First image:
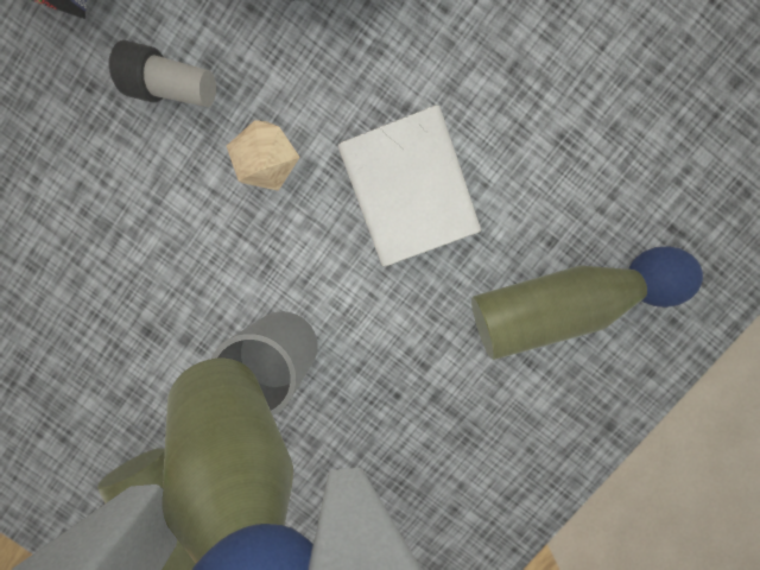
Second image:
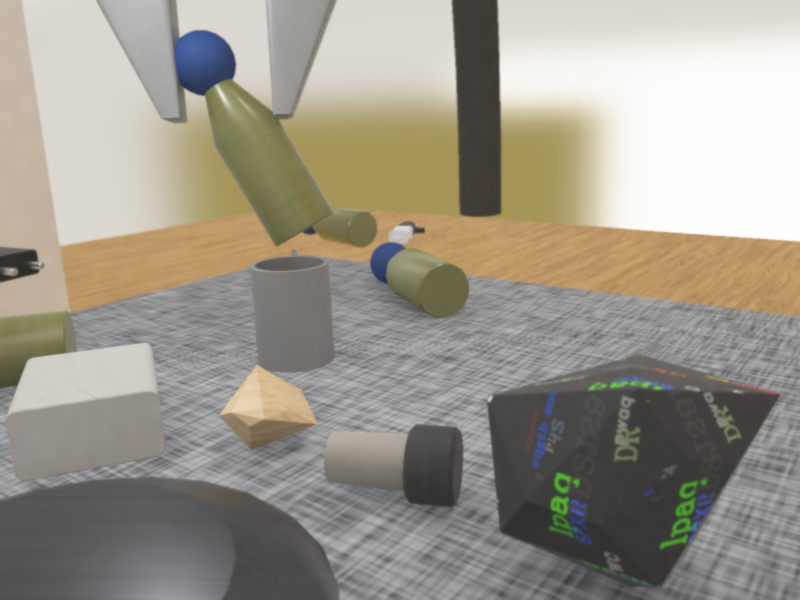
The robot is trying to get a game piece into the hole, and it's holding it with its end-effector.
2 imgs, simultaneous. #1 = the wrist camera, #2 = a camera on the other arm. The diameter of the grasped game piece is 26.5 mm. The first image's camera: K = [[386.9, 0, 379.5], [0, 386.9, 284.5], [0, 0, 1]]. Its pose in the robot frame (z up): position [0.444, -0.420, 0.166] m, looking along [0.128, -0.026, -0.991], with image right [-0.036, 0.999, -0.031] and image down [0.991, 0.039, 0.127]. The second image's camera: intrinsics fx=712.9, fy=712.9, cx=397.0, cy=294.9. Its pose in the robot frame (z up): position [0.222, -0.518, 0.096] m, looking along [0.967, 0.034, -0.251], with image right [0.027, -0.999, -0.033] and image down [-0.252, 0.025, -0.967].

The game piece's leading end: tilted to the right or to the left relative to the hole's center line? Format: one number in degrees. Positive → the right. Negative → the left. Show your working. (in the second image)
Leading end at (305, 229)
50 mm back along its center line: (235, 116)
If it were straight, that would be at (296, 96)
The difference has a component of 62.5 px to the left
At about 2.7 px/mm, that's 62.5 / 2.7 = 23.1 mm
Its tail end leans asin(23.1 / 50) = 28° that way, so its leading end points to the right
=> 28

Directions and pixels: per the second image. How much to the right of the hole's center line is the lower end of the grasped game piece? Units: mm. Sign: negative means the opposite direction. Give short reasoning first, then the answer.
Leading end at (305, 229), hole at (289, 263)
Gap along the axis ≈ 12.8 mm
Pushed straight in, it lands at (307, 261)
Its miss has a component of 17.9 px to the right
Scale that way ≈ 2.57 px/mm
Offset = 17.9 / 2.57 = 7.0 mm
=> 7.0

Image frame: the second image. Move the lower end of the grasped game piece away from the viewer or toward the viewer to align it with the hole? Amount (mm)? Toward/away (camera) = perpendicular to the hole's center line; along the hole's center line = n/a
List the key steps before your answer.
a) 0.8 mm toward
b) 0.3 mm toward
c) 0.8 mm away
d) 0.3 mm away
The second image: leading end at (305, 229), hole at (289, 263)
The first image: leading end at (215, 397), hole at (251, 377)
Let g be the gap along the axis, d the offset away from the second image's camera, and s the offset to the right in the second image
s ≈ 7.0 mm
In the second image it looks 12.7 mm out along the axis: 0.98 g + 0.2 d = 12.7
In the first image it looks -3.6 mm across the axis (right is positive): 0.8 d - 0.61 s = -3.6
Solving: g = 12.8 mm, d = 0.8 mm
=> a

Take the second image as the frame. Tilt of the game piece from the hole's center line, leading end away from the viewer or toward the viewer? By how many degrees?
10° toward
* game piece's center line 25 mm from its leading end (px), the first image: (223, 441)
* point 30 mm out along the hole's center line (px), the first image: (211, 418)
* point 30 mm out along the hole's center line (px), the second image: (283, 186)
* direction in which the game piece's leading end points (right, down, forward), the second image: [0.51, 0.85, 0.13]
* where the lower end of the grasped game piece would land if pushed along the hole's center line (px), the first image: (232, 382)
